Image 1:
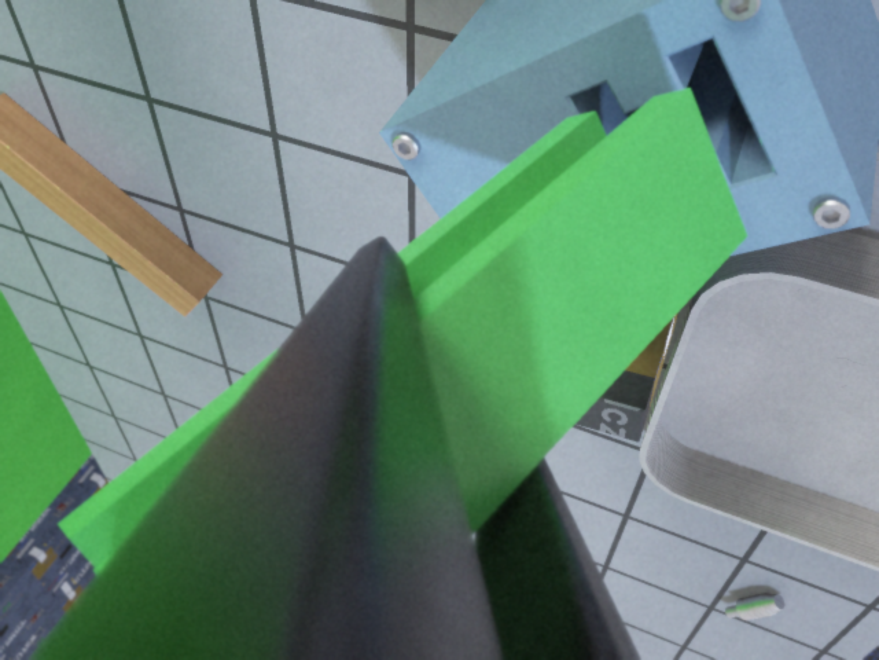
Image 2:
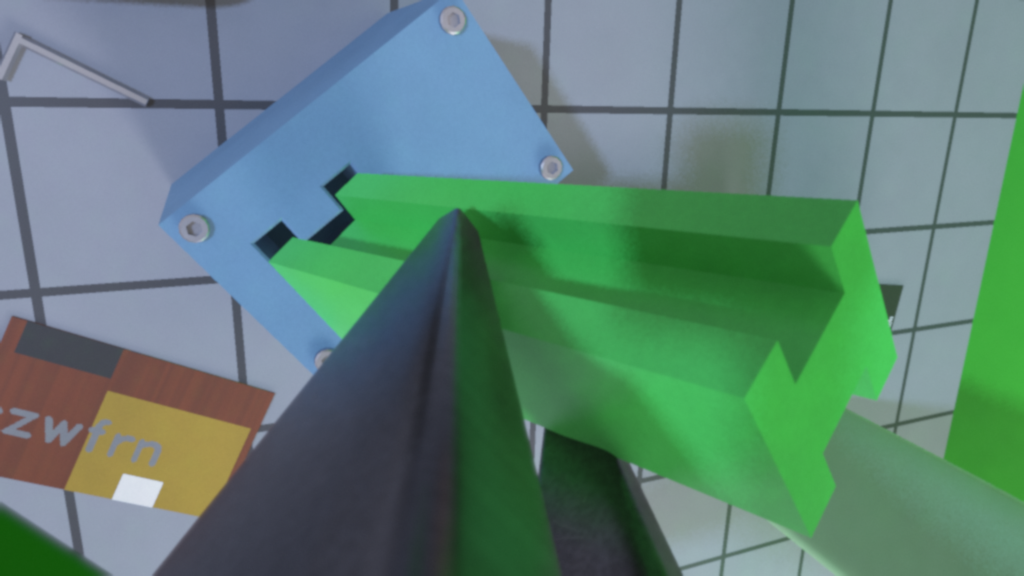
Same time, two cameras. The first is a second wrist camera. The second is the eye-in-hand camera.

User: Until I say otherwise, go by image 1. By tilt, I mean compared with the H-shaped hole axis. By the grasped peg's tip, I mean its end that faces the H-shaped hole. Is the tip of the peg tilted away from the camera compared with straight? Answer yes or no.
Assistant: no
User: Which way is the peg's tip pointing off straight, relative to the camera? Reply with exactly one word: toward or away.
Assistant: toward
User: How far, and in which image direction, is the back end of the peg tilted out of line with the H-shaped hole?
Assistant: 19° to the left
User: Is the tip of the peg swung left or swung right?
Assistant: It's swung right.
